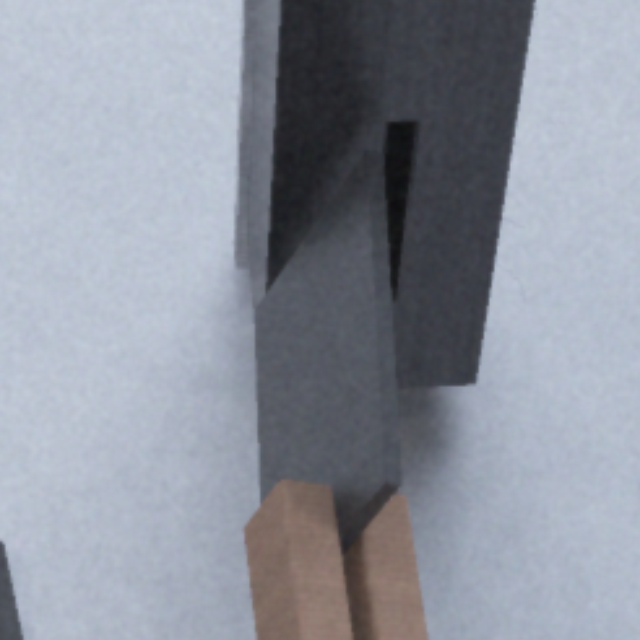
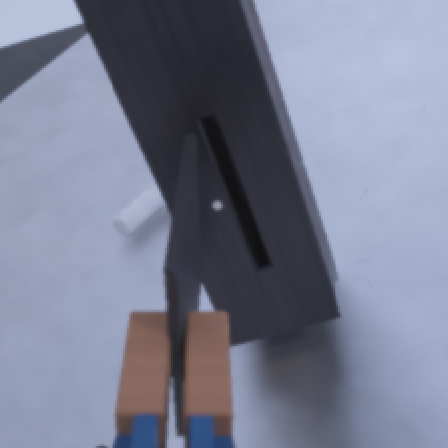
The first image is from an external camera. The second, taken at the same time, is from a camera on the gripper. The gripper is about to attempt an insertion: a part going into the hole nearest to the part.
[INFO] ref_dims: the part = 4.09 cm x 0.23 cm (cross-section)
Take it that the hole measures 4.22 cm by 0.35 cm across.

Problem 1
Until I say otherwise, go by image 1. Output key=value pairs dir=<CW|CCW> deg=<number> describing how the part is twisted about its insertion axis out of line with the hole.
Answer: dir=CW deg=19

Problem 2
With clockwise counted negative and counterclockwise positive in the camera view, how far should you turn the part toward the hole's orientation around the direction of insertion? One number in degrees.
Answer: +19°

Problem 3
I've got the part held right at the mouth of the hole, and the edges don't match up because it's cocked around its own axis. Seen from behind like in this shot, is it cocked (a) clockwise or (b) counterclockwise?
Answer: a

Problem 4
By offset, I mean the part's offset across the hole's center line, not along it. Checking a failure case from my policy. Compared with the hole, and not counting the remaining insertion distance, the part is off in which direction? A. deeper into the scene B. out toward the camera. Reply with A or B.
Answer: B

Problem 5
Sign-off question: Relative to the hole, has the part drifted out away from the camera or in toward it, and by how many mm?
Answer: In toward the camera, 1.9 mm

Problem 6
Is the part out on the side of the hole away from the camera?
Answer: No

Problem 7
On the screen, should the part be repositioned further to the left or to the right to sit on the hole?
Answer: It should be repositioned further to the right.

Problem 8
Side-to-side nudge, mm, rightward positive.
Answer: 10.4 mm

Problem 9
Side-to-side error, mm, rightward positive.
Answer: -10.4 mm

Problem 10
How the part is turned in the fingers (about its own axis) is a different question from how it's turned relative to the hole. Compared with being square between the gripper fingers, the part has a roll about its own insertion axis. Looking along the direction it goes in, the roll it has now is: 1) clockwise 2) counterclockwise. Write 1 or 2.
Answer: 2

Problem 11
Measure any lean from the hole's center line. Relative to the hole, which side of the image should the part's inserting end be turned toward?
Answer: Left

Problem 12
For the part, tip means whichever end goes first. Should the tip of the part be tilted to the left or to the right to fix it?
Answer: The tip should be tilted to the left.
